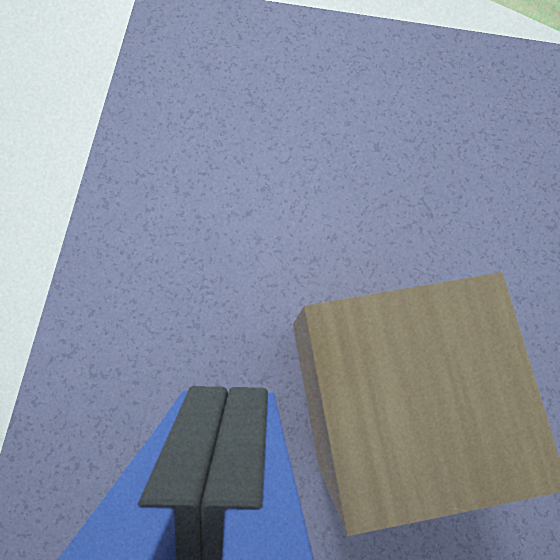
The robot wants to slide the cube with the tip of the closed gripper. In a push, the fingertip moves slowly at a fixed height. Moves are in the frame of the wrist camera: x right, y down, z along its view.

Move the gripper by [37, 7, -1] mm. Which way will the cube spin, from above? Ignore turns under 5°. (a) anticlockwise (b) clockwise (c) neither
a

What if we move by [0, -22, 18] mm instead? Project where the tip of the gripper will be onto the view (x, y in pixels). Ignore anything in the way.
[237, 324]

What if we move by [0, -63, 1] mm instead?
[229, 163]

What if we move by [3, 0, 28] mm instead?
[249, 388]

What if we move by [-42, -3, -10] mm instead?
[23, 431]

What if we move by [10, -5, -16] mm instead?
[268, 433]

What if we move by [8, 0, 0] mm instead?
[264, 425]
